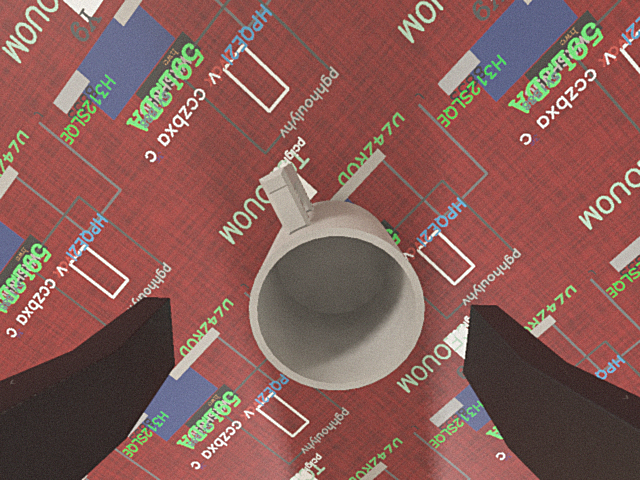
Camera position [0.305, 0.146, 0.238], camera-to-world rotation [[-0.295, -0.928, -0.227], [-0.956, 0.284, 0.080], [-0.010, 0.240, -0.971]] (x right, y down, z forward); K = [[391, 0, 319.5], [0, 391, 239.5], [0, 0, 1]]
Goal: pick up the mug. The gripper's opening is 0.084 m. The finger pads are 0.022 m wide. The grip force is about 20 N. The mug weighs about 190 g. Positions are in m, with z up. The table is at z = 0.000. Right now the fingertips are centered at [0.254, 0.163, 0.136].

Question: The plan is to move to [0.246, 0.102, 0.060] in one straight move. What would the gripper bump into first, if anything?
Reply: The mug

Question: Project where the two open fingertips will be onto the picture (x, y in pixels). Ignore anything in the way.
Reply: [362, 237] and [543, 241]

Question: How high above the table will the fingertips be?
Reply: 0.060 m
